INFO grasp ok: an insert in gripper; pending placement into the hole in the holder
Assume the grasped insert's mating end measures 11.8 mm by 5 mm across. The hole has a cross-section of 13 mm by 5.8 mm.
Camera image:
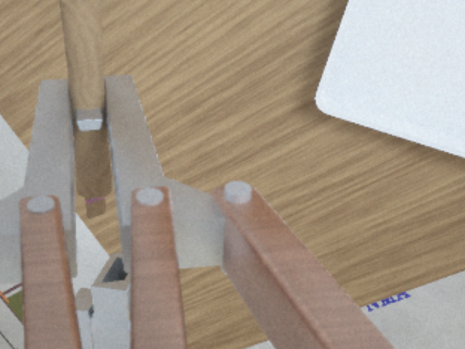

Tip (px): (96, 207)
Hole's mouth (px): (119, 270)
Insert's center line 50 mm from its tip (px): (82, 24)
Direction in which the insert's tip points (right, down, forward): [0.03, 0.85, 0.53]
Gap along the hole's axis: 19.7 mm
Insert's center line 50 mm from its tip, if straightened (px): (74, 16)
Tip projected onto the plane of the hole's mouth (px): (103, 270)
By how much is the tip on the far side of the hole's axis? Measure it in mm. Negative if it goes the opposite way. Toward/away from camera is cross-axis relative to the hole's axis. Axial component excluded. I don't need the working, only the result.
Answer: 0.7
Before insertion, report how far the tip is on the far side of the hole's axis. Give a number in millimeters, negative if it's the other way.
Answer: 0.7
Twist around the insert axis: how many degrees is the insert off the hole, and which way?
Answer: 23°, counterclockwise
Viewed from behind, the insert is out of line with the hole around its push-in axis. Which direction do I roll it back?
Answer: Clockwise
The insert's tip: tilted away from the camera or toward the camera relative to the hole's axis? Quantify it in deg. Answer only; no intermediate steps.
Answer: Away, 8°
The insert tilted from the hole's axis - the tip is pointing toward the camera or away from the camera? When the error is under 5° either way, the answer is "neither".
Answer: Away
